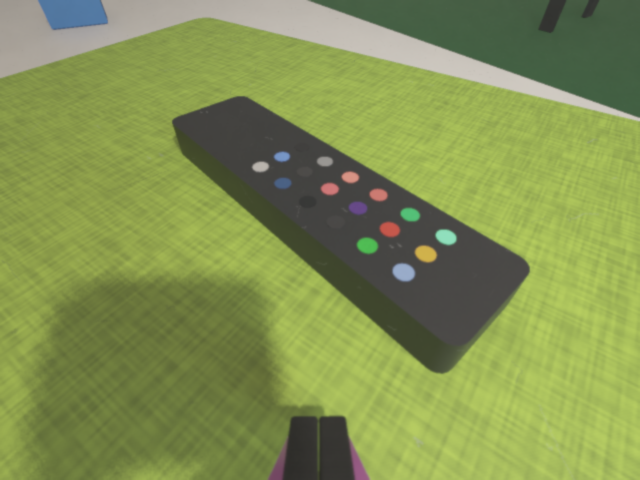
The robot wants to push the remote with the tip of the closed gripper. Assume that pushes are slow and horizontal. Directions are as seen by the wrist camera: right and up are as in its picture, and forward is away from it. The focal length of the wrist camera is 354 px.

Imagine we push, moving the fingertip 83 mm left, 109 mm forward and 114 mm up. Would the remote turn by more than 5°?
No
